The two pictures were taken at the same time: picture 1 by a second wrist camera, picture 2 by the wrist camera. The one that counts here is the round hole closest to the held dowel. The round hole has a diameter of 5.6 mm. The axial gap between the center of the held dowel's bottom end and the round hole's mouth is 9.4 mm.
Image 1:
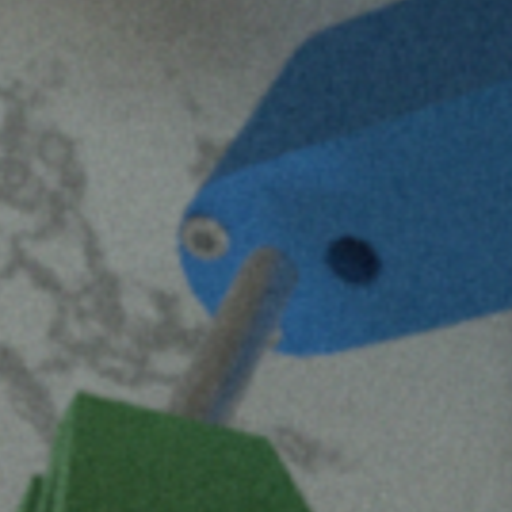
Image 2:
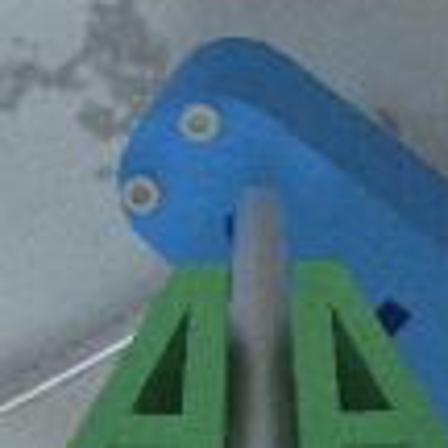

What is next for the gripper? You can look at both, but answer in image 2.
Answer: Tilt the held dowel's tail end 5 degrees left, pivoting on its leading end. Move the held dowel 0.7 mm left and 6.9 mm farther from the camera. Then push it straight in.
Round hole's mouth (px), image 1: x=351, y=262
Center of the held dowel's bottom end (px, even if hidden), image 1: x=272, y=268
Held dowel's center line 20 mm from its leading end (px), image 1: x=209, y=394
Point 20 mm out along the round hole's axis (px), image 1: x=291, y=389
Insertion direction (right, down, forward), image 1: [0.41, -0.38, 0.83]
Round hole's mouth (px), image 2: x=247, y=229
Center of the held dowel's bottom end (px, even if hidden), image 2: x=259, y=205
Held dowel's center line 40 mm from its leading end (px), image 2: x=260, y=388
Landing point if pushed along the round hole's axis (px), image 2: x=265, y=179
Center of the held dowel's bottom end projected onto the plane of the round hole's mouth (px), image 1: x=301, y=214
